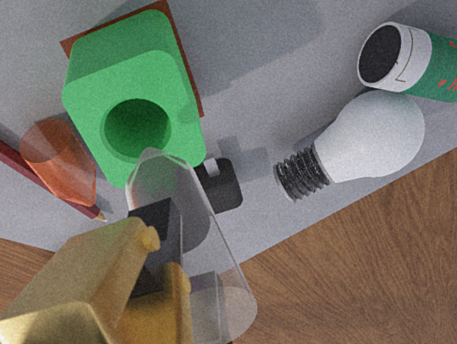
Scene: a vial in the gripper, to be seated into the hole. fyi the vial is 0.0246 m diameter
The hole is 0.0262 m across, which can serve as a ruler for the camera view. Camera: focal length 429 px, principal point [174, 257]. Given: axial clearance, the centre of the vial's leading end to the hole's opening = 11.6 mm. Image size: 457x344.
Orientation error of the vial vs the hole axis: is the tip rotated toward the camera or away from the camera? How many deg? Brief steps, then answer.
Tip at [149, 154]
50 mm back along its center line: [181, 242]
If it were straight, that would be at [154, 254]
The difference has a component of 9.0 px toward the camera
At about 2.33 px/mm, that's 9.0 / 2.33 = 3.9 mm
Its back end leans asin(3.9 / 50) = 4° that way, so its tip points away from the camera
Answer: Away, 4 deg
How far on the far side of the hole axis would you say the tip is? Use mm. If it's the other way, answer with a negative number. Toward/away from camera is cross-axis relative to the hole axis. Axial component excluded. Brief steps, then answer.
Tip at [149, 154], hole at [138, 132]
Gap along the axis ≈ 11.6 mm
Pushed straight in, it lands at [148, 136]
Its miss has a component of 4.6 px away from the camera
Scale that way ≈ 2.27 px/mm
Offset = 4.6 / 2.27 = 2.0 mm
Answer: +2.0
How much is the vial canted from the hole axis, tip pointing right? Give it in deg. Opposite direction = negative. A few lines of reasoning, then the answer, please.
Tip at [149, 154]
50 mm back along its center line: [181, 242]
If it were straight, that would be at [154, 254]
The difference has a component of 26.2 px right
At about 3.42 px/mm, that's 26.2 / 3.42 = 7.7 mm
Its back end leans asin(7.7 / 50) = 9° that way, so its tip points left
Answer: -9
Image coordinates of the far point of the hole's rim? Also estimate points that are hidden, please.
[139, 160]
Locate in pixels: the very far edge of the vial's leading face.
[150, 161]
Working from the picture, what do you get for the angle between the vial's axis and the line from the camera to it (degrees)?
32 deg
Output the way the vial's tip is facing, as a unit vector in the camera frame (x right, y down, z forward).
[-0.22, -0.68, 0.70]
